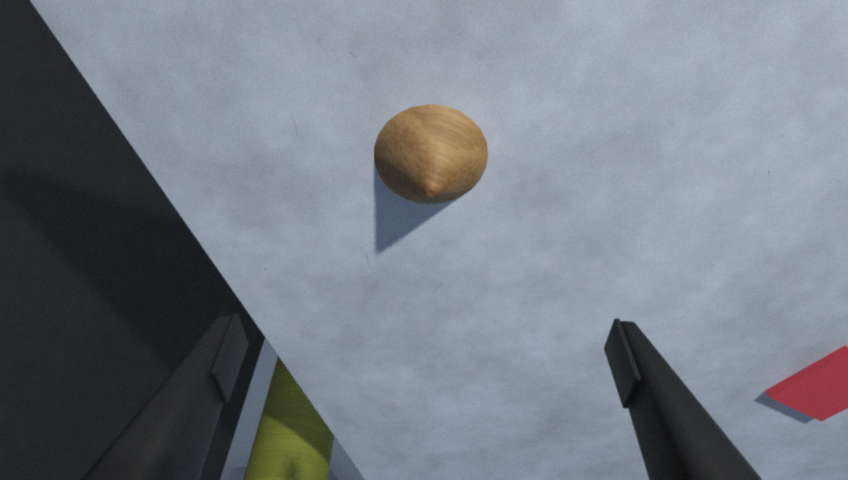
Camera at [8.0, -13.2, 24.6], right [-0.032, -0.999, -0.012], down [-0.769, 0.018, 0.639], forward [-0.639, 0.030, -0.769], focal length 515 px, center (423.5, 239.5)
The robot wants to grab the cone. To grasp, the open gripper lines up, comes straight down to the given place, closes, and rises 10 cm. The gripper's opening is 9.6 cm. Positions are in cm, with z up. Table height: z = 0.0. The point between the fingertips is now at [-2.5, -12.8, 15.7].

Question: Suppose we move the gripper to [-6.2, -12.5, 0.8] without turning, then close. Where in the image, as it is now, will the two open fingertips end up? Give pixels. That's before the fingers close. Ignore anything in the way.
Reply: [335, 159] and [516, 161]

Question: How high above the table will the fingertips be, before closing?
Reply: 0.8 cm

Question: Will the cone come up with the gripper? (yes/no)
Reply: no

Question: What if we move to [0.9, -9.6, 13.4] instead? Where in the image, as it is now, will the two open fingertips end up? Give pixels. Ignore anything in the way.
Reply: [115, 174] and [486, 178]

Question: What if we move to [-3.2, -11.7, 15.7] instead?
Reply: [211, 347] and [562, 351]
